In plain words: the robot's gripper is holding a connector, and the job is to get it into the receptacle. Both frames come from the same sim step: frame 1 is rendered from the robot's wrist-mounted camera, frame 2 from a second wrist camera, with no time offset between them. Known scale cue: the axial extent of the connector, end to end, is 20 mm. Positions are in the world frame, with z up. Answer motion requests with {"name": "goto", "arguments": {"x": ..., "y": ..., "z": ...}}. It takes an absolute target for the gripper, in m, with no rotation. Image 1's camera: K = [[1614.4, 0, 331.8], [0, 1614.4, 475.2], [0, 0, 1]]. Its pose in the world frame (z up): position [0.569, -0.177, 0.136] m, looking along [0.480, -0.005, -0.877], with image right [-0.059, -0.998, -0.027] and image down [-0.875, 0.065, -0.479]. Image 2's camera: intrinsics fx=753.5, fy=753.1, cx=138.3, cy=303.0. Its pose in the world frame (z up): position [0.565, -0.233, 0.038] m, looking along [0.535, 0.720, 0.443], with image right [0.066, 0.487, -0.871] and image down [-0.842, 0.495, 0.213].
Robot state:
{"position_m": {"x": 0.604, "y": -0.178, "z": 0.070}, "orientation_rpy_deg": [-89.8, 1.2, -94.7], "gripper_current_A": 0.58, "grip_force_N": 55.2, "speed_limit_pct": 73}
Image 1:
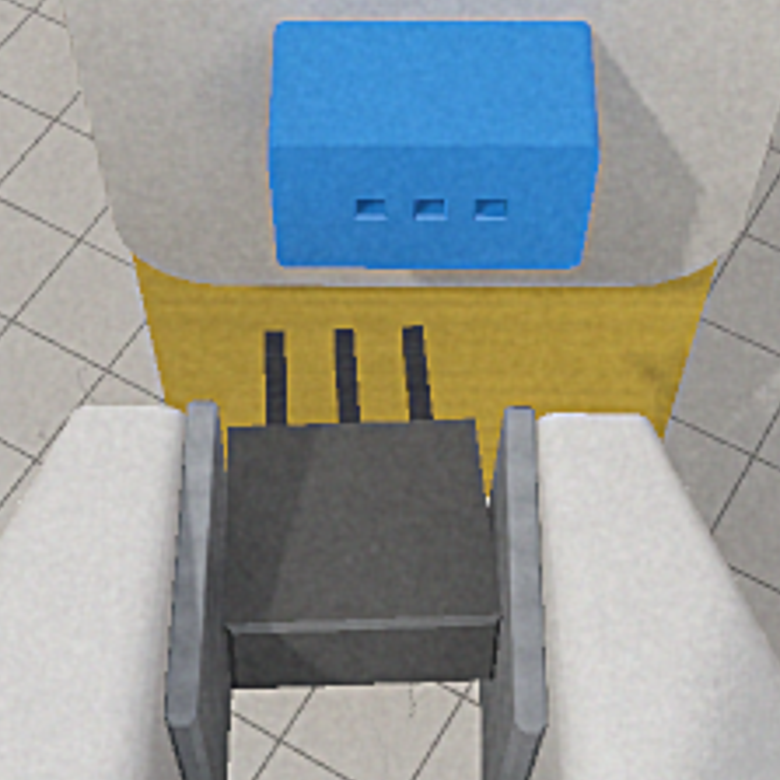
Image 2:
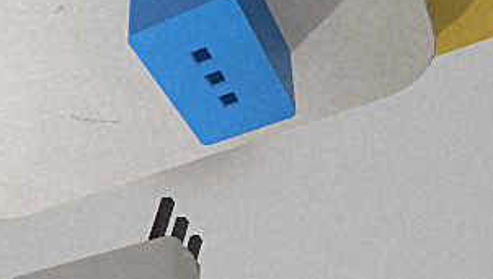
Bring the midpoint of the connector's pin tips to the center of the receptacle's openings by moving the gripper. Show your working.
Now at {"x": 0.604, "y": -0.178, "z": 0.070}
Move by {"x": 0.013, "y": -0.006, "z": -0.006}
x: 0.604 + 0.013 = 0.617
y: -0.178 - 0.006 = -0.184
z: 0.070 - 0.006 = 0.064
Final answer: {"name": "goto", "arguments": {"x": 0.617, "y": -0.184, "z": 0.064}}
